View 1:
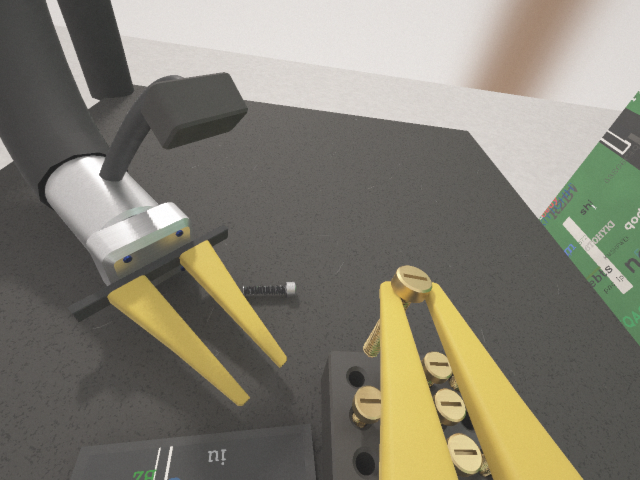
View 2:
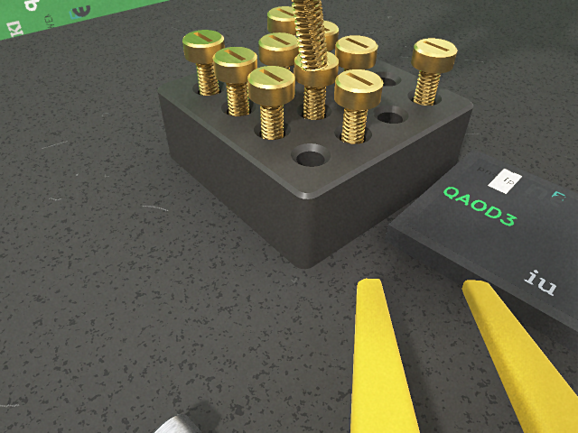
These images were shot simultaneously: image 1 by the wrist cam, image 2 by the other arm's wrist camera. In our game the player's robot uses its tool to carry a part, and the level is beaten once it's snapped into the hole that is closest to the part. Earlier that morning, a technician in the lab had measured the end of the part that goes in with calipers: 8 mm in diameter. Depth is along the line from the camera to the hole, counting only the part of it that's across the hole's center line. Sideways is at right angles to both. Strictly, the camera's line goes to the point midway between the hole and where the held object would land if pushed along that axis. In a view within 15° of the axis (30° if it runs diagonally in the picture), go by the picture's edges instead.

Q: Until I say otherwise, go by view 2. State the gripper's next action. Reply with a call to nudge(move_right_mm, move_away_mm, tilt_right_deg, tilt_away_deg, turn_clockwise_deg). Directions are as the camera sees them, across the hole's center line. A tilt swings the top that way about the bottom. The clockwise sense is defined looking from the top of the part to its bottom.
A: nudge(0.0, 0.2, 10, -1, 0)
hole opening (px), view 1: (357, 377)
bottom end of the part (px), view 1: (370, 350)
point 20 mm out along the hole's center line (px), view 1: (365, 360)
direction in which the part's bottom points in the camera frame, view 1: [-0.26, 0.78, 0.57]
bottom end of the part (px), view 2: (314, 66)
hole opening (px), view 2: (310, 154)
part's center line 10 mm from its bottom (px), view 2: (310, 31)
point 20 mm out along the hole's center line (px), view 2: (313, 99)
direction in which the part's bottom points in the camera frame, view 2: [0.16, 0.75, 0.65]
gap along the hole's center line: 30.4 mm
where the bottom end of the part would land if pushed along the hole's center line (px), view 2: (310, 155)
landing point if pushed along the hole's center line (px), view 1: (357, 377)
